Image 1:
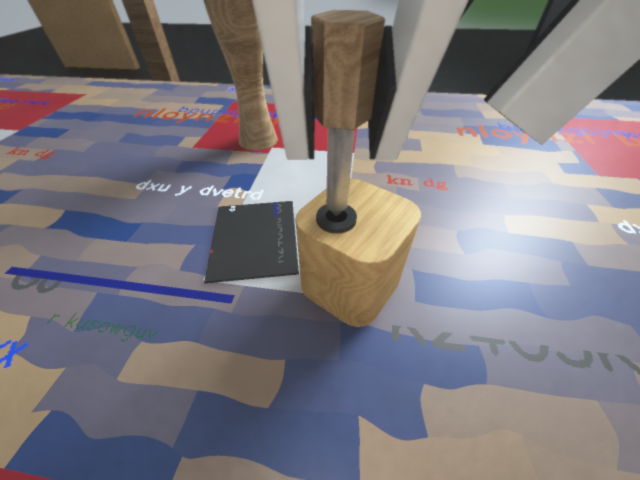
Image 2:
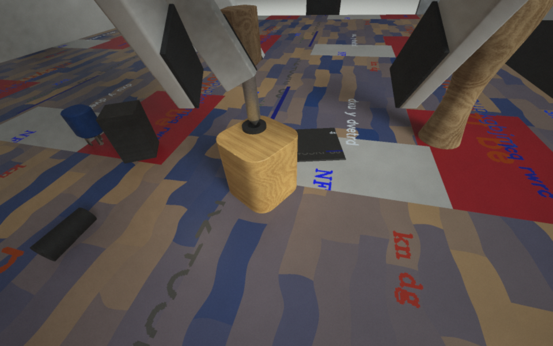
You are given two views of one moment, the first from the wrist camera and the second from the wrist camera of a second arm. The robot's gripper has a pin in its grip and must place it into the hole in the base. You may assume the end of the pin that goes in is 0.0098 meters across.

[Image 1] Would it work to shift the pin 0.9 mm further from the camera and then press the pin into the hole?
Not yet. That move goes the wrong way. Shift the pin 0.9 mm nearer to the camera. Then slide it straight in.

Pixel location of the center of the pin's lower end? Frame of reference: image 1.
(336, 213)

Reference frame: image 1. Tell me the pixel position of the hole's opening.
(336, 215)

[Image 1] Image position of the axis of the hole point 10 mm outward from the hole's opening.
(337, 198)

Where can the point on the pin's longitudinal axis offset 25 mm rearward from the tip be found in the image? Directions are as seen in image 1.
(339, 167)

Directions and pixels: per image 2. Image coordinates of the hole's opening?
(254, 124)

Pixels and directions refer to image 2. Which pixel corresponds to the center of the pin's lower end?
(255, 124)

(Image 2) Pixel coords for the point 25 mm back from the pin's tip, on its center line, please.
(250, 93)

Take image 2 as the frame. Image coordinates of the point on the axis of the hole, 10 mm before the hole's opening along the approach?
(252, 112)

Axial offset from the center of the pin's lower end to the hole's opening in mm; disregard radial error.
0.2 mm

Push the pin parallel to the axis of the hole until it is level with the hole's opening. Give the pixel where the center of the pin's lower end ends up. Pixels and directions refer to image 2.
(255, 124)

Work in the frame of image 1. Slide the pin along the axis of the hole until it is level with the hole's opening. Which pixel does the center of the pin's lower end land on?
(336, 214)
